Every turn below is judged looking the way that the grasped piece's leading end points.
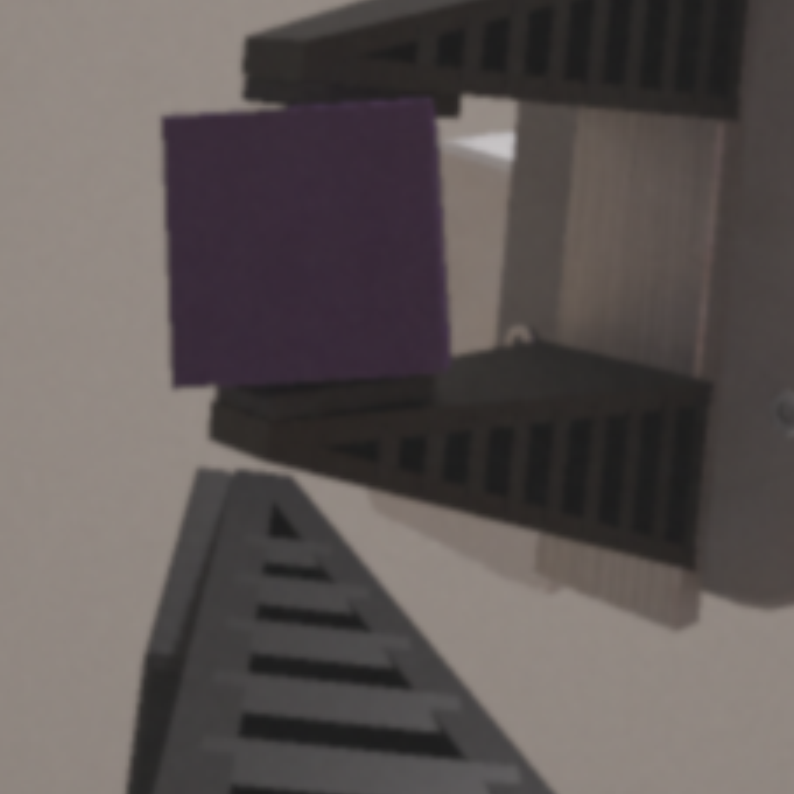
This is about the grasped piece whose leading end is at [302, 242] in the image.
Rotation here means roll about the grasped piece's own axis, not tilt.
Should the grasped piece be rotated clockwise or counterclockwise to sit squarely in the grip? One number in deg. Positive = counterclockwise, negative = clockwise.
+9
